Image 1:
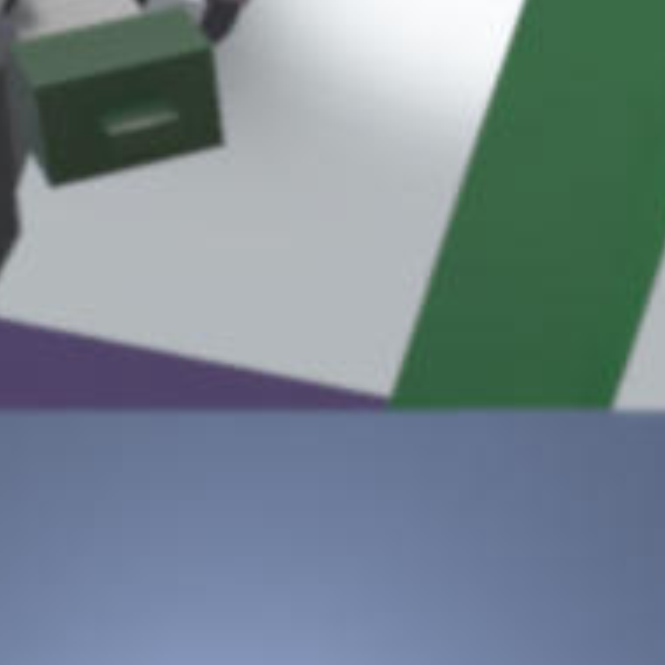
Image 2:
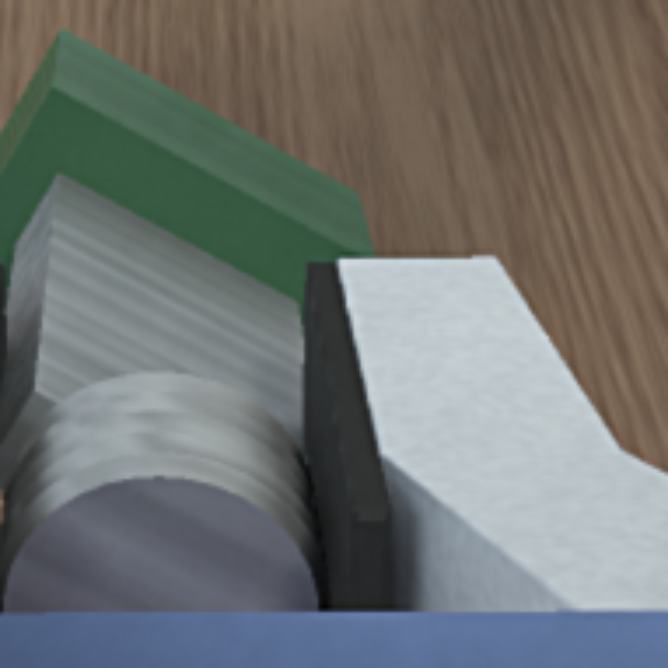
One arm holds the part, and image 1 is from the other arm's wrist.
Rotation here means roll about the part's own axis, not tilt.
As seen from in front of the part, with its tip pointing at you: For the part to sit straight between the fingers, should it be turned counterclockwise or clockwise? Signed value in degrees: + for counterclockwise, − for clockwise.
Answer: -30

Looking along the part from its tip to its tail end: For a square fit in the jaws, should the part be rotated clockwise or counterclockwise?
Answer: Clockwise

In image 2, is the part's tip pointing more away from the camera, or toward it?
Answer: Away
